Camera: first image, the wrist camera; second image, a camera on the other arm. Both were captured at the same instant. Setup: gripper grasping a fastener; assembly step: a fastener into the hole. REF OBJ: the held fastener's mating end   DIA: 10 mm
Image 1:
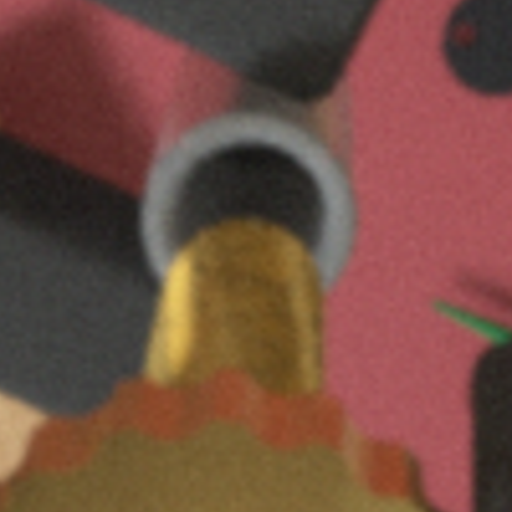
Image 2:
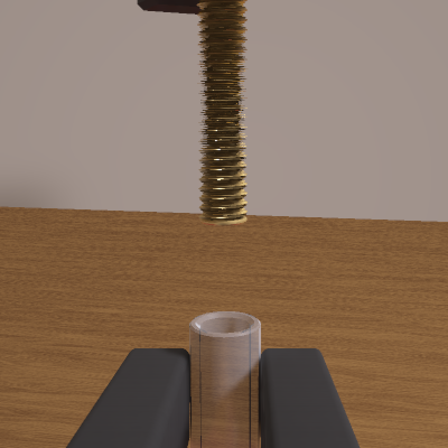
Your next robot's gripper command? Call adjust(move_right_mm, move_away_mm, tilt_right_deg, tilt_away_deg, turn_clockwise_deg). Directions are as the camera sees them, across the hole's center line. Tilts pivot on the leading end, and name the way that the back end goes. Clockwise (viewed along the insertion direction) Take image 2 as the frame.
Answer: adjust(0.3, 0.0, 0, 0, 0)
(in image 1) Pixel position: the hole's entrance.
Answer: (250, 220)
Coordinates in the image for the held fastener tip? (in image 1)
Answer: (244, 297)
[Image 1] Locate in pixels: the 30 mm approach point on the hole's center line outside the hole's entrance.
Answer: (238, 341)
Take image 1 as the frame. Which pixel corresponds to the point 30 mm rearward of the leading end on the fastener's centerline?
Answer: (229, 451)
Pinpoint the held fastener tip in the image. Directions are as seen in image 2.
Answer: (223, 221)
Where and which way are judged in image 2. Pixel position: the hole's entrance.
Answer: (225, 322)
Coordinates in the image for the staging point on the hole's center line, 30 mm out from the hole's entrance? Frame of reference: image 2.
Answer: (224, 178)
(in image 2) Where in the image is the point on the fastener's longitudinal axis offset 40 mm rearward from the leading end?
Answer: (222, 19)
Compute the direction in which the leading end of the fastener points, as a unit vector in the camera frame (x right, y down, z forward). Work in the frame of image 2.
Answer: [0.00, 0.99, 0.11]
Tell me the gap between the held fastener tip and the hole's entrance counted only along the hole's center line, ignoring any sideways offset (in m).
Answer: 0.021 m
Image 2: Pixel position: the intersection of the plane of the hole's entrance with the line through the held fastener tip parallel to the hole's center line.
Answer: (223, 322)
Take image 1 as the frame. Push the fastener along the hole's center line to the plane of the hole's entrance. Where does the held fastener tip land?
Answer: (251, 216)
